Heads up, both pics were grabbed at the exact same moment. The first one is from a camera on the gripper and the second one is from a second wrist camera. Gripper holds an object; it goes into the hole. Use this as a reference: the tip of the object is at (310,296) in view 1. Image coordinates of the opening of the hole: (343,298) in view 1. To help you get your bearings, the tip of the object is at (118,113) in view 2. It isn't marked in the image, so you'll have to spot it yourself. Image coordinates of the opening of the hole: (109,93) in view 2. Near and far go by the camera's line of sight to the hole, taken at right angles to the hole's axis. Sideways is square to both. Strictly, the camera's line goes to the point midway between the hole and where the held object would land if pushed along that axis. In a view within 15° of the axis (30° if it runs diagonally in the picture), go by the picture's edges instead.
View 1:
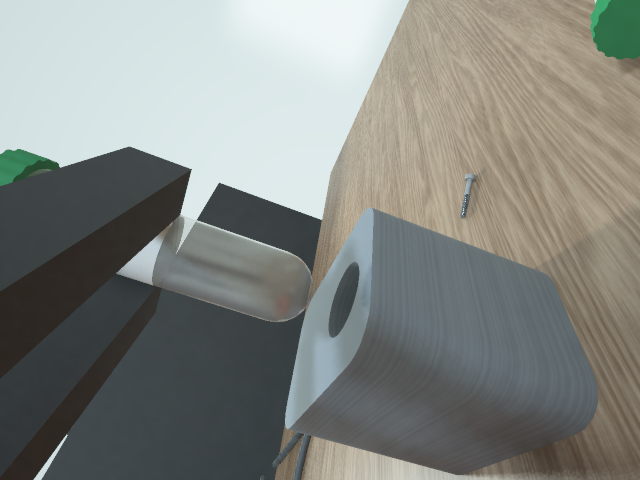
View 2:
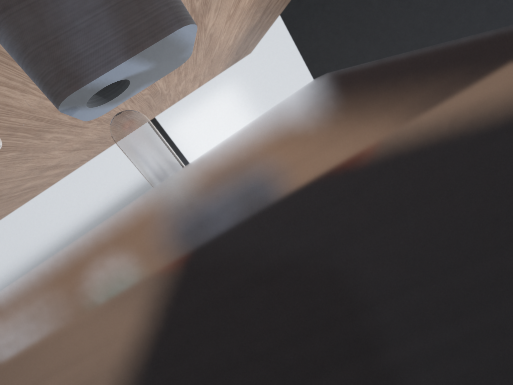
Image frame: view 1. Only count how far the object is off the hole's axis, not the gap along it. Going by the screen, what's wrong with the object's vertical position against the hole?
It's low
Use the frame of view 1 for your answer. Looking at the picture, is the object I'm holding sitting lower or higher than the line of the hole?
lower
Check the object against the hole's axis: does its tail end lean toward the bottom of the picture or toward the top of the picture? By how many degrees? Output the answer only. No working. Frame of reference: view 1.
0.0°
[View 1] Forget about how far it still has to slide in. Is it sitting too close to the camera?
Yes
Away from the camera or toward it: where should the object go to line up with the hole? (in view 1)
Away from it
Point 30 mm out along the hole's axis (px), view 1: (251,268)
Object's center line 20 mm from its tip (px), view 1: (245,275)
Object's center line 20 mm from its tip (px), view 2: (145,147)
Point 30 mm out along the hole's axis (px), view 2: (148,143)
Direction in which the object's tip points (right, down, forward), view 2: [-0.54, -0.78, -0.30]
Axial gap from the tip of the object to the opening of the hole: 11.0 mm
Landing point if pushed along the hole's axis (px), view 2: (102,94)
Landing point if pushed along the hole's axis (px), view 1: (344,307)
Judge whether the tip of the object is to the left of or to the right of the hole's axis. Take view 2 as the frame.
Left
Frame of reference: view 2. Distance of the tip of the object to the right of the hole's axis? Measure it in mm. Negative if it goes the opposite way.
-2.5
